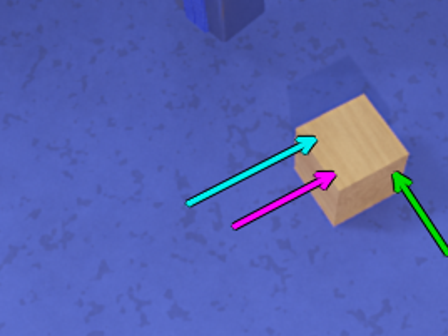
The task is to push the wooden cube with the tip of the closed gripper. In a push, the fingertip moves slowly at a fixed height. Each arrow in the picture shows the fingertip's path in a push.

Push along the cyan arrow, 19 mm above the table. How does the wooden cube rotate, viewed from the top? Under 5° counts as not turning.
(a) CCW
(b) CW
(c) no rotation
b
